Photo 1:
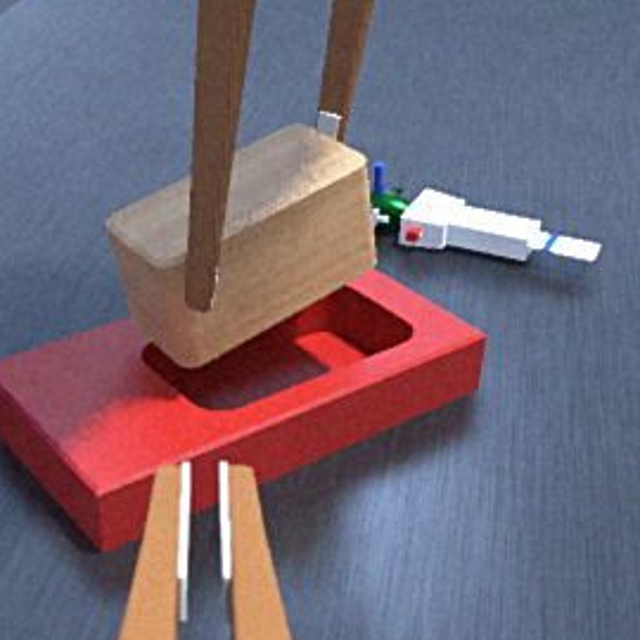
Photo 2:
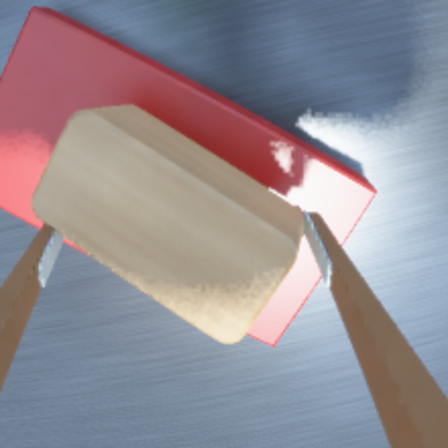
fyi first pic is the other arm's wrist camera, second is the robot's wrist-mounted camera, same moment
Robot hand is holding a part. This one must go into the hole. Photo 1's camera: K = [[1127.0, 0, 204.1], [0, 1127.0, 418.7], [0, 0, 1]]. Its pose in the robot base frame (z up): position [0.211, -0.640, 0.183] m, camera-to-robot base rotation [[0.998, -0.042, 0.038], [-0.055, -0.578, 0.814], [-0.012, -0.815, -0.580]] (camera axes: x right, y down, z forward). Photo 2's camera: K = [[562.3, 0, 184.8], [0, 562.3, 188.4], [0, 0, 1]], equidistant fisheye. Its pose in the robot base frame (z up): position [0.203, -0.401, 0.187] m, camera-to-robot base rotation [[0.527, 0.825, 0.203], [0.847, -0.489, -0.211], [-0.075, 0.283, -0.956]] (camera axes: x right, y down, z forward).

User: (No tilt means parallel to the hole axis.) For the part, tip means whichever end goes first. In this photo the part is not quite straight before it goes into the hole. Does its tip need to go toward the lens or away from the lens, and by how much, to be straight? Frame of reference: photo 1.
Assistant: Toward the lens, 7°
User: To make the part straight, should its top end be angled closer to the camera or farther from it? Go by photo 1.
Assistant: It should be angled farther from the camera.
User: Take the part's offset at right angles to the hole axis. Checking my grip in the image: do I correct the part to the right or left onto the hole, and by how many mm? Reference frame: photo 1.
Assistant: Right, 5.3 mm
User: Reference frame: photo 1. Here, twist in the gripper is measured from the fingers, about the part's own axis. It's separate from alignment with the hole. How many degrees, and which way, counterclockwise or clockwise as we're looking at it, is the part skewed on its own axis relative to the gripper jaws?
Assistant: 30 degrees clockwise
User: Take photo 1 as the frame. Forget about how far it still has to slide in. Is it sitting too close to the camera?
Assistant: No
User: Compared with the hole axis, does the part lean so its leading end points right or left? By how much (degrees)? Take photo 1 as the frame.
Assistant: Right, 10°
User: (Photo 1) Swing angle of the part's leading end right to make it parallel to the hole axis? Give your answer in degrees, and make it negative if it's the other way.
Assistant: -10
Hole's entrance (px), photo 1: (279, 341)
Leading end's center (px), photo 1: (255, 294)
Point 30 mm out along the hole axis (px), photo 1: (283, 213)
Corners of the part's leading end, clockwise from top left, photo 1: (134, 322), (313, 225), (377, 266), (190, 372)
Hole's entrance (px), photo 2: (186, 214)
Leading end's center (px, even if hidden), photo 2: (189, 201)
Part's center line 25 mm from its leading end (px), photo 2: (156, 227)
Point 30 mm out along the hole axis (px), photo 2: (175, 264)
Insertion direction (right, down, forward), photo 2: [0.07, -0.28, 0.96]
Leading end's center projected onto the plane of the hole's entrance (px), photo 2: (192, 189)
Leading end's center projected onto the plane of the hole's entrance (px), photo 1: (255, 331)
